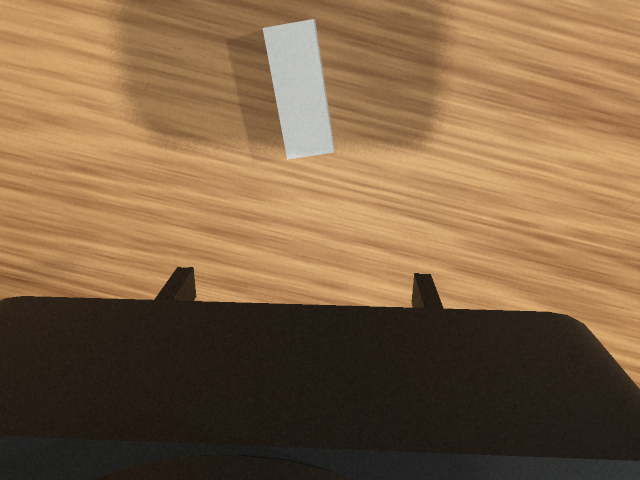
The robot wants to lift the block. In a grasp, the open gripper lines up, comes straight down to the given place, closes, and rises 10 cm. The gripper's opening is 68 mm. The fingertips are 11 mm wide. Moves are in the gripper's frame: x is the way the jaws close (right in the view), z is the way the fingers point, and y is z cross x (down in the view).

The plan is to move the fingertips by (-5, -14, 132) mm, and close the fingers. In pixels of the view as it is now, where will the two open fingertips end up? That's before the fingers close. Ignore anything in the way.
(249, 148) and (373, 151)

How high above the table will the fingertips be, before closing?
8 mm

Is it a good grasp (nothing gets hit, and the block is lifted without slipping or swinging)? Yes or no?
Yes

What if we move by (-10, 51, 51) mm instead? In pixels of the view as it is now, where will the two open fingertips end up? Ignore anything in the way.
(214, 329) and (366, 334)

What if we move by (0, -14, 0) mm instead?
(191, 239) and (416, 245)

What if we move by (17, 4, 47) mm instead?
(269, 239) and (438, 243)

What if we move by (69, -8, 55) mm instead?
(397, 206) and (567, 210)
